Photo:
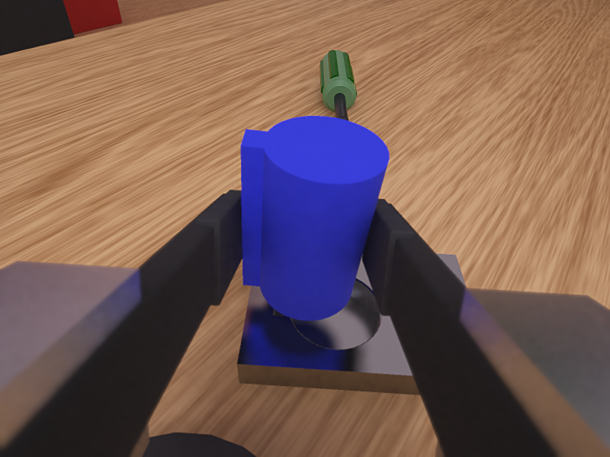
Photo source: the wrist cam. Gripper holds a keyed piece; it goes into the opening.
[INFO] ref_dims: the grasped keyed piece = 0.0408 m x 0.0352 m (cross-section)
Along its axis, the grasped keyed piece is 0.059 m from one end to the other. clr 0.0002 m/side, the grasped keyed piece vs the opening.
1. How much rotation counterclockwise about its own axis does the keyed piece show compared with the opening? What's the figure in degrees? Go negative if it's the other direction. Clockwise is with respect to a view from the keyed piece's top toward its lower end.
0.0

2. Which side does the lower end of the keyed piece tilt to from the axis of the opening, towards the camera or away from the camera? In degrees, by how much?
Towards, 0.4°

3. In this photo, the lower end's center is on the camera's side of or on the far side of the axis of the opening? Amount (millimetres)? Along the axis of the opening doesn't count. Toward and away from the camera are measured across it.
Far side, 1.3 mm

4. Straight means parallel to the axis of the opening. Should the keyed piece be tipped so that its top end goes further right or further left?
left

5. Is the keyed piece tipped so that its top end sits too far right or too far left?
right

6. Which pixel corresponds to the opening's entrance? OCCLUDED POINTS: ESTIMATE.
(335, 307)

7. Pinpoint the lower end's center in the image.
(306, 281)

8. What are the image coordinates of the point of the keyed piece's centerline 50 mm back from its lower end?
(322, 171)

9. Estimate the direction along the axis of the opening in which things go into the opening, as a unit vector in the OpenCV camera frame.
[-0.06, 0.73, 0.68]

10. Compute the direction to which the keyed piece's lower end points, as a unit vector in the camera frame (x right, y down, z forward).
[-0.10, 0.73, 0.68]

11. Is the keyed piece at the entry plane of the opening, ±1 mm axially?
No

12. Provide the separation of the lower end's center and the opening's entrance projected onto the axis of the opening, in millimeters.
11.9 mm

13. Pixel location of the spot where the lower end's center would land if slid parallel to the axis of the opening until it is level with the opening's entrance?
(304, 300)

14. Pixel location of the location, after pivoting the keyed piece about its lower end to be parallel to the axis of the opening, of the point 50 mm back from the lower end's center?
(316, 171)
